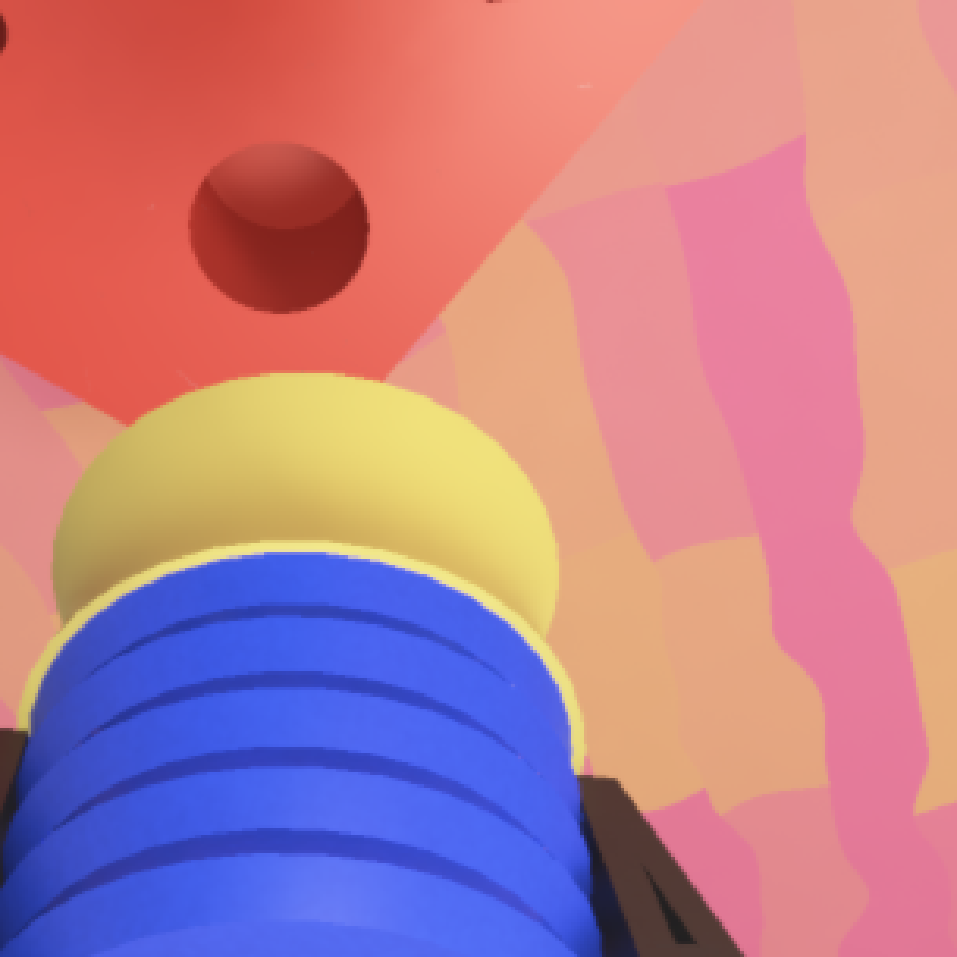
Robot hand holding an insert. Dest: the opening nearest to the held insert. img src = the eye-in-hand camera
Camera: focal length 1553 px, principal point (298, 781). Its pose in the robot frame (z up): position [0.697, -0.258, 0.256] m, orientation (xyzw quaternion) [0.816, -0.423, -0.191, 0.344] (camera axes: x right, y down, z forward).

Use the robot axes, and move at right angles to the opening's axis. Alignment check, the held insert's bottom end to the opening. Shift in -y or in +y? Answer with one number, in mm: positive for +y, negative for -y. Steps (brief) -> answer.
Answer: Move right ≈ -4.7 mm, along [0.53, -0.85, 0.00]
Move away from the camera ≈ 5.3 mm, along [-0.85, -0.53, 0.00]
y: -4.7 × -0.85 + 5.3 × -0.53 = 1.2 mm
Answer: +1.2
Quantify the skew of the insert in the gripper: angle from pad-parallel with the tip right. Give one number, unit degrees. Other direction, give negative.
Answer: 0
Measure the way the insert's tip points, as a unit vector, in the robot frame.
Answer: [0.00, 0.00, -1.00]
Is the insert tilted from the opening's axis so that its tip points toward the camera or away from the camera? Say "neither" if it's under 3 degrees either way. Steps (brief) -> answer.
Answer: Tip at (309, 445)
50 mm back along its center line: (299, 784)
If it were straight, that would be at (299, 784)
The difference has a component of 0.0 px away from the camera
At about 8.15 px/mm, that's 0.0 / 8.15 = 0.0 mm
Its rear end leans asin(0.0 / 50) = 0° that way
Answer: neither
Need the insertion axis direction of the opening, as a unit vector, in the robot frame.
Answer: [0.00, 0.00, -1.00]
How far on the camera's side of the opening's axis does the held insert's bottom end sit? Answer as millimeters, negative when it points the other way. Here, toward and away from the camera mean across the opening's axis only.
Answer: +5.3
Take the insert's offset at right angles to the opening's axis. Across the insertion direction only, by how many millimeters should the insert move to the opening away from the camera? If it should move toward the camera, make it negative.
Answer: +5.3 mm
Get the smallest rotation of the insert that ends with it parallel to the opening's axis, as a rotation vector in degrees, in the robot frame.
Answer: [0, 0, 0]
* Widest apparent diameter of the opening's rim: 181 px
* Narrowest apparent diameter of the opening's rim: 170 px
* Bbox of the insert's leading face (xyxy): [227, 372, 391, 512]
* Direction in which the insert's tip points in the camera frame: [0.02, -0.72, 0.69]
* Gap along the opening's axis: 57.6 mm
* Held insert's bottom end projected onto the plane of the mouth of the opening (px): (316, 195)
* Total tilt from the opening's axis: 0 degrees
